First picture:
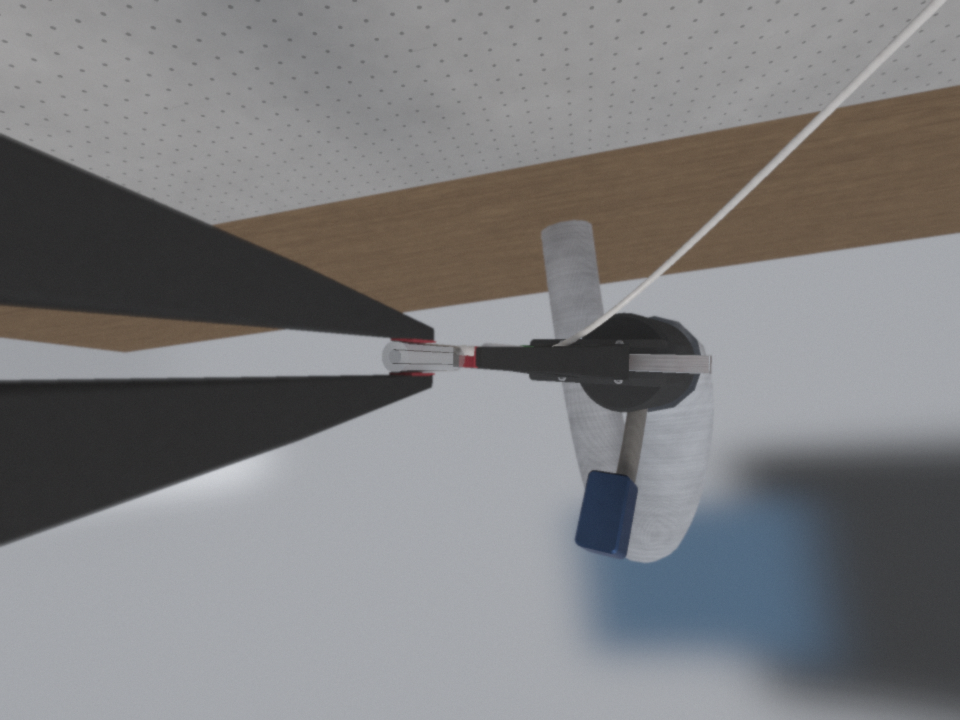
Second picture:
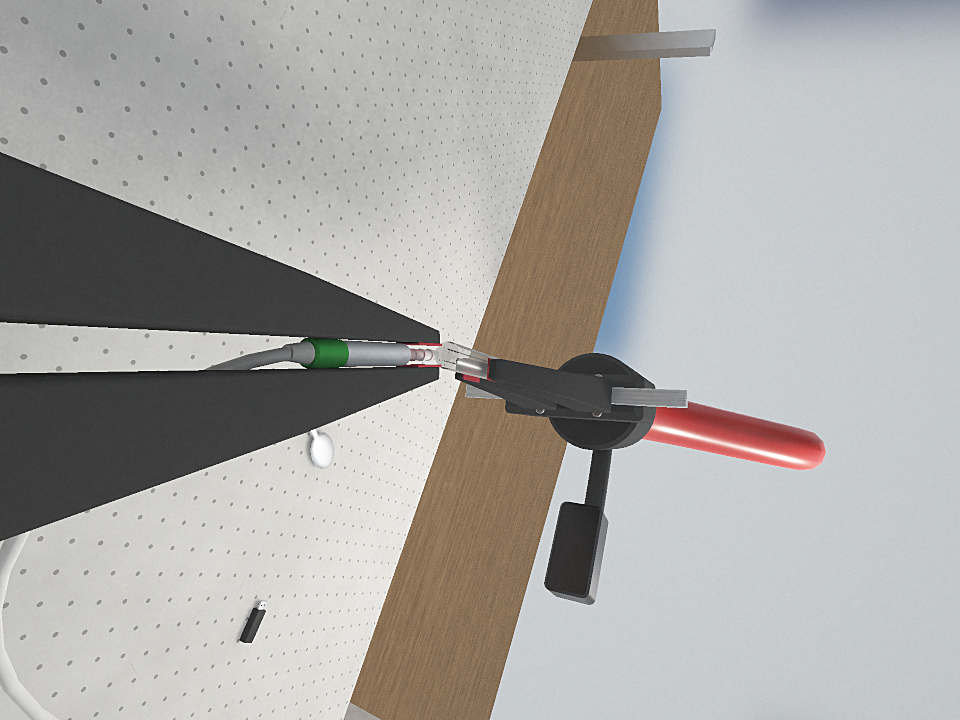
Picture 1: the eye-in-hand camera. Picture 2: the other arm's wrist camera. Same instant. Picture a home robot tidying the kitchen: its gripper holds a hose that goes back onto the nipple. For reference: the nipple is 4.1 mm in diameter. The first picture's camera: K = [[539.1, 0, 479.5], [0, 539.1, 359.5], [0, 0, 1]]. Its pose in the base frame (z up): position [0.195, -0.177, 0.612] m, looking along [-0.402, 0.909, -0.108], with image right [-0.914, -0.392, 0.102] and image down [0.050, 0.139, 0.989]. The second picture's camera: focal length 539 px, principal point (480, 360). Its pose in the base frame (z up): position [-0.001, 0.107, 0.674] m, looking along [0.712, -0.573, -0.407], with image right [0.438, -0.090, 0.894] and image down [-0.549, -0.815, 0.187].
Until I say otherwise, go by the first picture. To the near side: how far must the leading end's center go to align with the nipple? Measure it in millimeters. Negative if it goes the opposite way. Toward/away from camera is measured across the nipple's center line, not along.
0
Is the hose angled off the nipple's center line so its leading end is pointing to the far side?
Yes
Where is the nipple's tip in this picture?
(457, 349)
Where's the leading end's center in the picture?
(453, 358)
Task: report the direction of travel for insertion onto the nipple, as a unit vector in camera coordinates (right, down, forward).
[0.54, 0.02, 0.84]
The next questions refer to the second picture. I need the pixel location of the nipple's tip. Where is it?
(434, 355)
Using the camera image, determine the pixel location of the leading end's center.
(446, 355)
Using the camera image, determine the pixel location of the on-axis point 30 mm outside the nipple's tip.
(474, 355)
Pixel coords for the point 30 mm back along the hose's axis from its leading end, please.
(483, 366)
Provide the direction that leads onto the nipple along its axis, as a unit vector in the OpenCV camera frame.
[-0.43, 0.00, -0.90]
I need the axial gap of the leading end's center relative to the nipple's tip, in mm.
2 mm
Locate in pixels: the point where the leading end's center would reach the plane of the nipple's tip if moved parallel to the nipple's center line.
(443, 355)
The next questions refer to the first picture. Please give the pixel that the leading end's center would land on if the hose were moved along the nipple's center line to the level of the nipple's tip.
(457, 358)
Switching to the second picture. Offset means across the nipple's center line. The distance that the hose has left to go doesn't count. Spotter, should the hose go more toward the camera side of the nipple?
No
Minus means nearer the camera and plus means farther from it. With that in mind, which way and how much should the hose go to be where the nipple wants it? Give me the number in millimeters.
+3 mm
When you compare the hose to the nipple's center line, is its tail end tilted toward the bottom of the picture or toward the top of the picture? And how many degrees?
Down, 8 deg
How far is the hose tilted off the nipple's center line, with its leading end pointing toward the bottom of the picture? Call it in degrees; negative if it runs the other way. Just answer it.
-8
